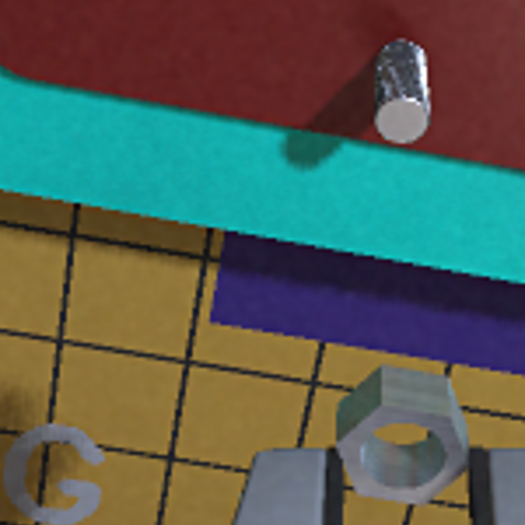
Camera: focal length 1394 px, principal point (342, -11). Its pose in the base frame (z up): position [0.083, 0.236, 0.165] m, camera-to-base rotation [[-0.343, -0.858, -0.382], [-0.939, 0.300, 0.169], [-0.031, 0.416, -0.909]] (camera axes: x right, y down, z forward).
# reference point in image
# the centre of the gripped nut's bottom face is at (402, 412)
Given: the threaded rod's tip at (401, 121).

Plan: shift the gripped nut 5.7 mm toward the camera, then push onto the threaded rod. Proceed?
Yes. It's already straight, so go ahead.
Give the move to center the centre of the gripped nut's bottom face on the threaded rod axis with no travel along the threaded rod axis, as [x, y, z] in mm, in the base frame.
[5.3, -2.1, 0.0]
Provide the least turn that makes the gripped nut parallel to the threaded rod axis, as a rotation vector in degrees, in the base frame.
[0, 0, 0]
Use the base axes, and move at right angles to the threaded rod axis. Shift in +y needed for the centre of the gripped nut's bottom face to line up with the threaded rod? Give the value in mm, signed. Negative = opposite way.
-2.1
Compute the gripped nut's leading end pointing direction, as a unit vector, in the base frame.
[0.00, 0.00, -1.00]
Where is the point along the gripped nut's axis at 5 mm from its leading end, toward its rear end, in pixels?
(403, 455)
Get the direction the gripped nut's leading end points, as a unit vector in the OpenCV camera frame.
[0.03, -0.42, 0.91]
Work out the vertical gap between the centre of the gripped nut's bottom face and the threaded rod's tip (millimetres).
38.6 mm
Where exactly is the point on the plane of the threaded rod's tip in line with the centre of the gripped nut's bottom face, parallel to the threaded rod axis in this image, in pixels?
(399, 167)
